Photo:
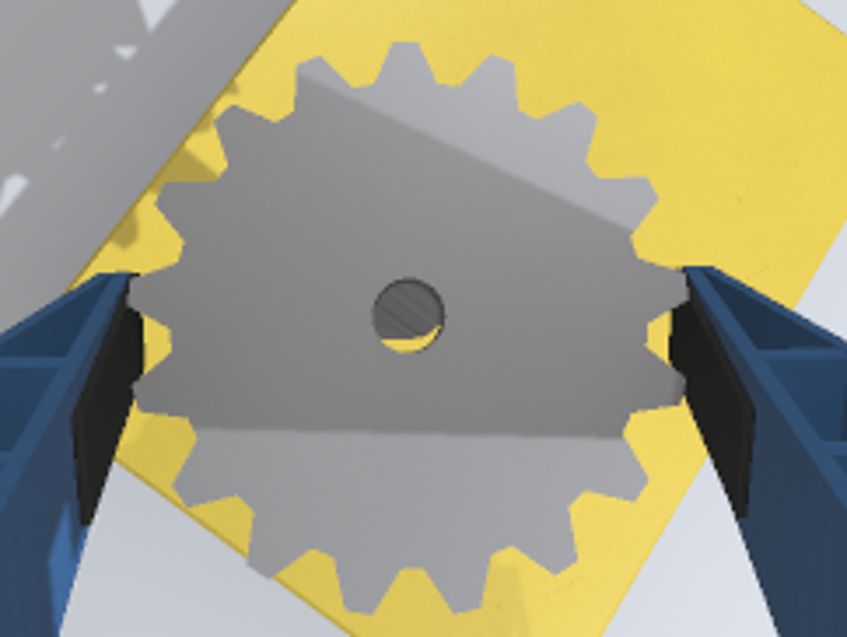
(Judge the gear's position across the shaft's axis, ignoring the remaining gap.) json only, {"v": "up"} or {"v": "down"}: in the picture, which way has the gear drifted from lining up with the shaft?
{"v": "down"}

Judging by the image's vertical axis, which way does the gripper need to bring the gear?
Up

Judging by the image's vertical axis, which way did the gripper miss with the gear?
Down

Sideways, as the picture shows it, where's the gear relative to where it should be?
Too far left

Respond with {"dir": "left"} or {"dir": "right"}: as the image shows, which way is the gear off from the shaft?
{"dir": "left"}

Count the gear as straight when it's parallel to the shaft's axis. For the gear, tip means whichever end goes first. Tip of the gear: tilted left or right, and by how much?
Right by 9°

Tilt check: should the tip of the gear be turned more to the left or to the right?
left
